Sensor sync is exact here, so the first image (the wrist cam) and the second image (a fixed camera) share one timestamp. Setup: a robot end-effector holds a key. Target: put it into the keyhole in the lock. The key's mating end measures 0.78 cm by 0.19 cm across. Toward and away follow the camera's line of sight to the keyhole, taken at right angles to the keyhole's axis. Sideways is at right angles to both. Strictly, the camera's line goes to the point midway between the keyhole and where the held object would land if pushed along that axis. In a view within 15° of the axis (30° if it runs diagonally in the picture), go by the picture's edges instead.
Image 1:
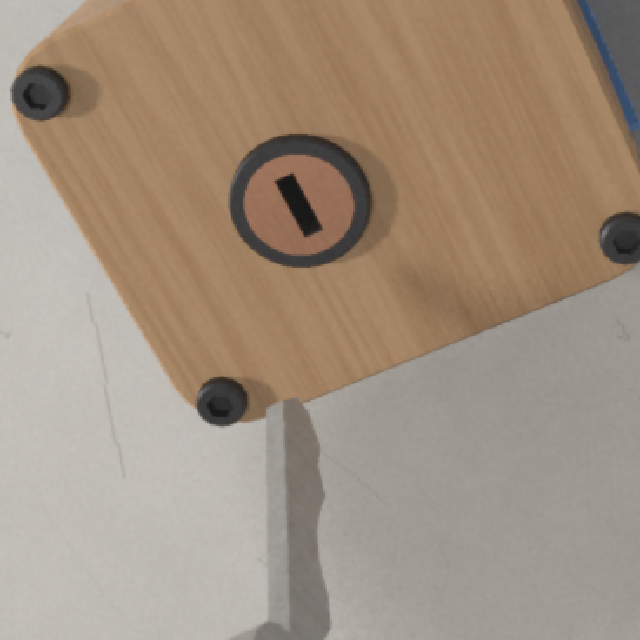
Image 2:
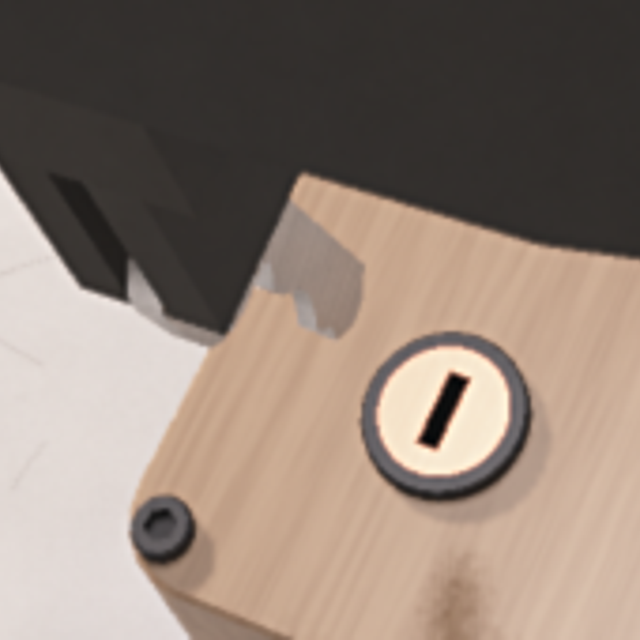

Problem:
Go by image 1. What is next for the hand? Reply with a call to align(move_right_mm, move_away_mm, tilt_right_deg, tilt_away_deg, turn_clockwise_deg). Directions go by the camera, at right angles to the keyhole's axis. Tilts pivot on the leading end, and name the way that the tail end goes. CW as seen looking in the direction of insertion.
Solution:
align(-5.0, -4.2, -10, -8, 2)

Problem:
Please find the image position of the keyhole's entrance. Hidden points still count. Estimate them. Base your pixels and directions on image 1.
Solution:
(299, 205)

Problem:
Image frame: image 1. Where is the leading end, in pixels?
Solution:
(293, 408)

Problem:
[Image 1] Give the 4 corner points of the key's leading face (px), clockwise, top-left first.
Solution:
(279, 404), (296, 396), (308, 411), (291, 419)

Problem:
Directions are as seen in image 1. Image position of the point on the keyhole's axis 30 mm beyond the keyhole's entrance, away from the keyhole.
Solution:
(264, 322)

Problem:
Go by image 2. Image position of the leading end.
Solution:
(349, 308)

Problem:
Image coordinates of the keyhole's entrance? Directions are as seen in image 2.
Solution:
(443, 410)

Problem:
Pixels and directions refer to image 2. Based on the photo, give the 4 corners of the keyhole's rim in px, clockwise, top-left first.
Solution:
(449, 369), (472, 378), (437, 452), (414, 443)

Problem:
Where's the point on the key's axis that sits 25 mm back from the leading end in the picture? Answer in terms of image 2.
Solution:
(272, 246)

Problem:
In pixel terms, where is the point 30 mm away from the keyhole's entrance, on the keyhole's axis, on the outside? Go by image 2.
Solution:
(384, 280)

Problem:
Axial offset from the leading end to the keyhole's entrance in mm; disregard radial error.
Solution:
37 mm

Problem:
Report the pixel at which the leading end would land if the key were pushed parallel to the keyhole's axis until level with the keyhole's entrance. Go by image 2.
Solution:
(427, 470)

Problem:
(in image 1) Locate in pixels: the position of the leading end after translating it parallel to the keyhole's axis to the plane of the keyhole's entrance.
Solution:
(329, 244)
